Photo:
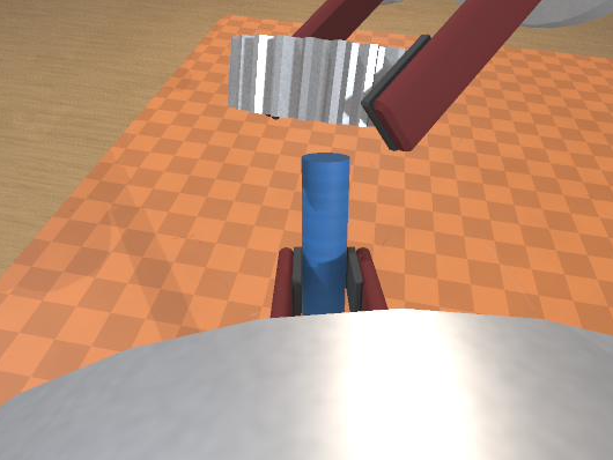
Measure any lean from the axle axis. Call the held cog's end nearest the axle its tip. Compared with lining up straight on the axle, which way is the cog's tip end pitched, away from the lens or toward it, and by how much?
Toward the lens, 2°
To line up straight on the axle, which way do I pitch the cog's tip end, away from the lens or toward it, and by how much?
Away from the lens, 2°
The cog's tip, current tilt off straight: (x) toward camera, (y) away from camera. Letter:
x
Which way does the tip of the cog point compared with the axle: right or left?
Left
